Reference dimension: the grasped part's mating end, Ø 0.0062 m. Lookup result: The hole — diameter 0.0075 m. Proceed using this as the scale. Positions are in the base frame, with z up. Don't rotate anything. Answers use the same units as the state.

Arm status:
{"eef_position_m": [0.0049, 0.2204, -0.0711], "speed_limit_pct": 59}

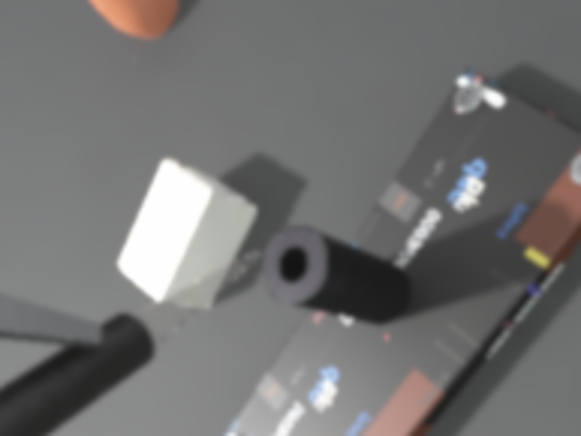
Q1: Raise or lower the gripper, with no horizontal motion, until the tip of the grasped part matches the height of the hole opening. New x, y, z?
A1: [0.0049, 0.2204, -0.0826]
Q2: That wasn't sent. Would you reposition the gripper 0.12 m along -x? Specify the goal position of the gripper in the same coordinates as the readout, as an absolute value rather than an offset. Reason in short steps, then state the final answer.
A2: Now at [0.0049, 0.2204, -0.0711]
Move by [-0.1200, 0.0000, 0.0000]
x: 0.0049 - 0.1200 = -0.1151
y: 0.2204 + 0.0000 = 0.2204
z: -0.0711 + 0.0000 = -0.0711
=> [-0.1151, 0.2204, -0.0711]
